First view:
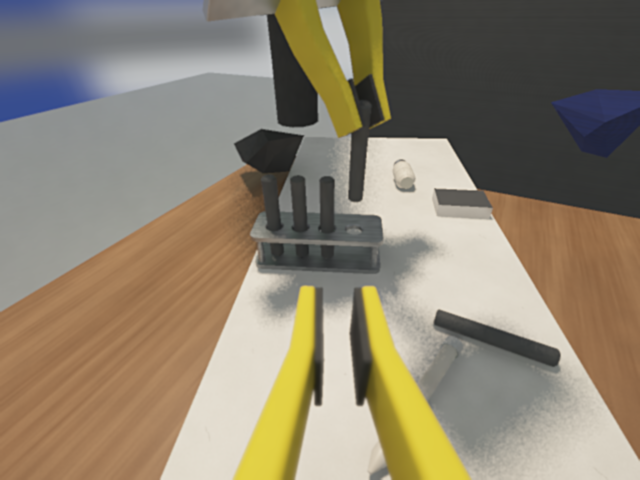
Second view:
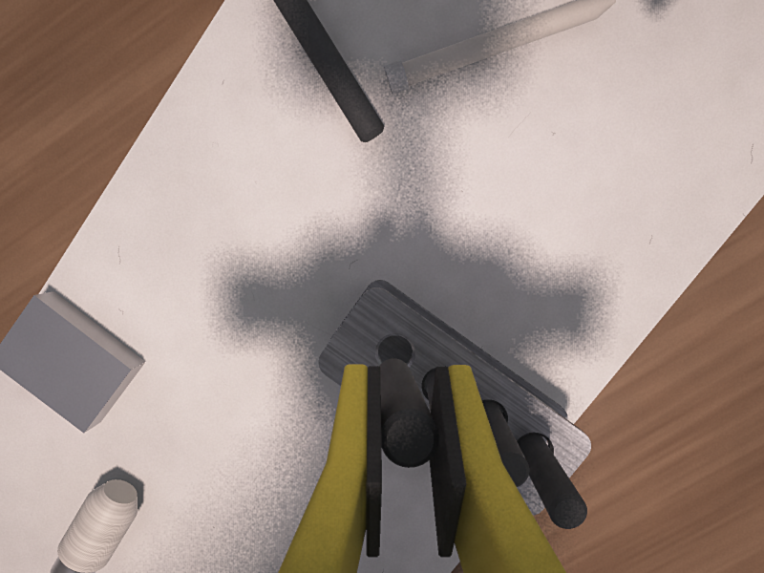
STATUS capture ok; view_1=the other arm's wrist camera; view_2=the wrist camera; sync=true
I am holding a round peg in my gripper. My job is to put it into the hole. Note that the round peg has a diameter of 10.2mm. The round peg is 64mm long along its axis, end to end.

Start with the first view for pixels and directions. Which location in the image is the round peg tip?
(355, 199)

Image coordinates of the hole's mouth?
(354, 229)

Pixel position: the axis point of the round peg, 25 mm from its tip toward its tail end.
(357, 166)

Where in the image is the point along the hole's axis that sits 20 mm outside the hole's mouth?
(355, 204)

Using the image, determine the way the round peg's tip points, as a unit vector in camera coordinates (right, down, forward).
[0.02, 0.72, 0.69]

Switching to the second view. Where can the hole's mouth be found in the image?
(395, 353)

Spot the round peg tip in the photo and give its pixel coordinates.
(393, 375)

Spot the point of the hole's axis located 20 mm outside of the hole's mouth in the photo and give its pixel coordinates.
(394, 369)

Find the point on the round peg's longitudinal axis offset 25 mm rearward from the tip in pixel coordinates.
(398, 392)

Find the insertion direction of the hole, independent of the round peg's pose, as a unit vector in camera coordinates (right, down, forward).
[0.05, -0.12, 0.99]

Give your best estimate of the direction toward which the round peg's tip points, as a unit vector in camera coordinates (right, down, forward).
[-0.02, -0.01, 1.00]

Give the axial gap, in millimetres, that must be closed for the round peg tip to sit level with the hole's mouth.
24.1 mm

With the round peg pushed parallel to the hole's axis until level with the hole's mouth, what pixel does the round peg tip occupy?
(394, 355)

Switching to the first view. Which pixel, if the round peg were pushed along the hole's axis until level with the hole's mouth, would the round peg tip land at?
(353, 228)

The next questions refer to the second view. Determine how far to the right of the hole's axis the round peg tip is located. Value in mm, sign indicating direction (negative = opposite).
-0.1

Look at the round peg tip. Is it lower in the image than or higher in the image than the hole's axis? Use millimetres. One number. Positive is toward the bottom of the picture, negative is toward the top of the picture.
0.7

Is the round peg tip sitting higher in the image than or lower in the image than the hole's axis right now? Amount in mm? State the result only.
Lower, 0.7 mm

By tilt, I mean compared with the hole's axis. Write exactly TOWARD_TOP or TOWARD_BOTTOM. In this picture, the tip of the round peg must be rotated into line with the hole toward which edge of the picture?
TOWARD_TOP

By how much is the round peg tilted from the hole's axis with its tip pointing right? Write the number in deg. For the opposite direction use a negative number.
-4
